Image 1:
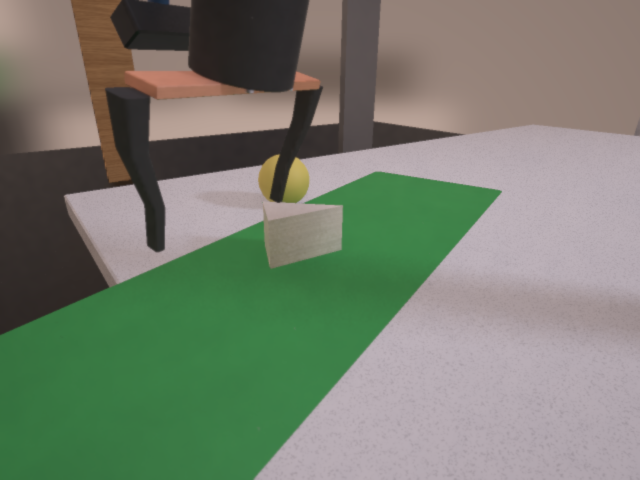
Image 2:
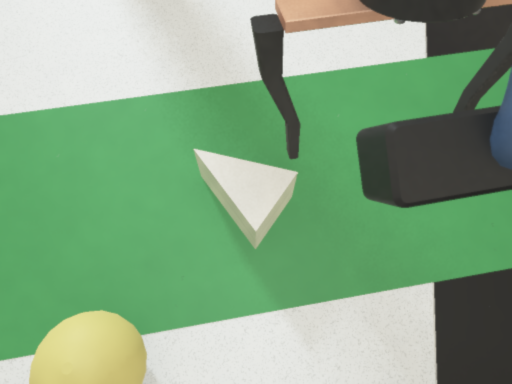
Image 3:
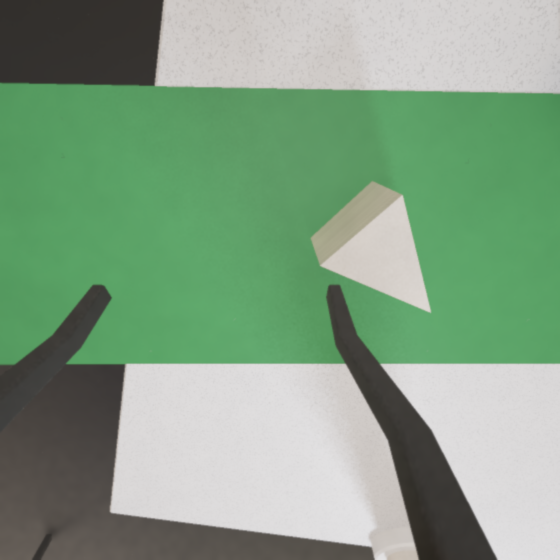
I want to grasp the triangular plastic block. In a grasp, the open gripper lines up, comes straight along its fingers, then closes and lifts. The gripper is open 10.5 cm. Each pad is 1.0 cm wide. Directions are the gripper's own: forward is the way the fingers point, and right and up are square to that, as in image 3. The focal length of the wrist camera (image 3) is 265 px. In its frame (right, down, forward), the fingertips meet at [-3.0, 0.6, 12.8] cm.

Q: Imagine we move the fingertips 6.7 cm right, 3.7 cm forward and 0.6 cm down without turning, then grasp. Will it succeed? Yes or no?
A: Yes

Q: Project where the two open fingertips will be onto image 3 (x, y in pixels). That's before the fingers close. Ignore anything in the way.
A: [253, 254] and [427, 254]

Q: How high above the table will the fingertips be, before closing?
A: 2.5 cm

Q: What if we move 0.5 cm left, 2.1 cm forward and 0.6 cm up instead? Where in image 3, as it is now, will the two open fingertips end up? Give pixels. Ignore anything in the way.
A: [111, 253] and [312, 253]
